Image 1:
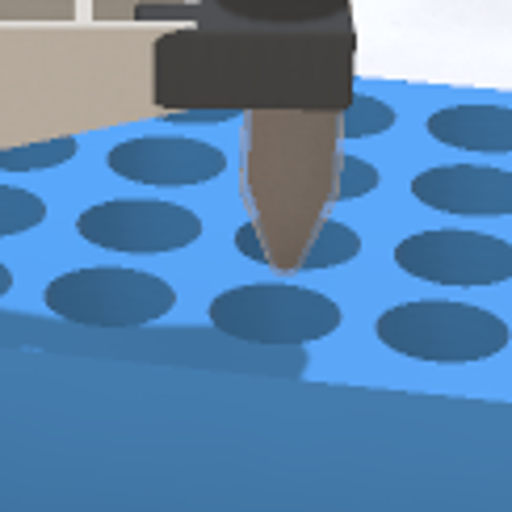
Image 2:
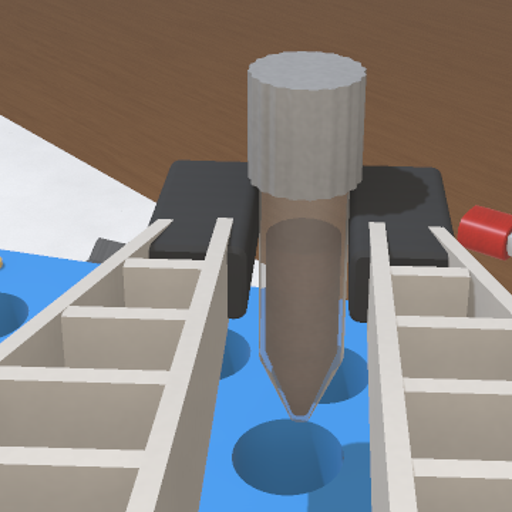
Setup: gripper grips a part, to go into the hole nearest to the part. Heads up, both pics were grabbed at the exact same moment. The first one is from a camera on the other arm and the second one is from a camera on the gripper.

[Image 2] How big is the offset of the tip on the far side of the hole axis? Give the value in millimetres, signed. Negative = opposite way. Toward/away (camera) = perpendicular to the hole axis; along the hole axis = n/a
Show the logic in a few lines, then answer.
Image 2: tip at (299, 415), hole at (288, 455)
Image 1: tip at (284, 272), hole at (274, 313)
Let g be the gap along the axis, d the offset away from image 2's camera, and s the offset to the right in image 2
s ≈ 1.4 mm
In image 2 it looks 4.6 mm out along the axis: 0.76 g + 0.65 d = 4.6
In image 1 it looks 0.8 mm across the axis (right is positive): 0.99 d + 0.13 s = 0.8
Solving: g = 5.5 mm, d = 0.6 mm
Answer: 0.6
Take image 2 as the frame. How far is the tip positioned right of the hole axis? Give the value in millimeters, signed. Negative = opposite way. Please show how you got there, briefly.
Tip at (299, 415), hole at (288, 455)
Gap along the axis ≈ 5.5 mm
Pushed straight in, it lands at (299, 452)
Its miss has a component of 11.2 px right
Scale that way ≈ 7.97 px/mm
Offset = 11.2 / 7.97 = 1.4 mm
Answer: 1.4
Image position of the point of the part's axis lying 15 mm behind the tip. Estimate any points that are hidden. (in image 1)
(292, 138)
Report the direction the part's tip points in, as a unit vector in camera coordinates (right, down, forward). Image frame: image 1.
[-0.02, 0.83, 0.56]
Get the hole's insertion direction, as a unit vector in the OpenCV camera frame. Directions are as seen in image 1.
[-0.02, 0.83, 0.56]
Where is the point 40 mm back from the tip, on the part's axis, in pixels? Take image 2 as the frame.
(306, 116)
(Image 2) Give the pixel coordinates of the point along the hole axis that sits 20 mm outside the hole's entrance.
(289, 318)
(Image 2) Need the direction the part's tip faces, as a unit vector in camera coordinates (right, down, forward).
[-0.03, 0.93, 0.36]
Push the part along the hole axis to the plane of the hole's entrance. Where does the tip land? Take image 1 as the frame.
(281, 319)
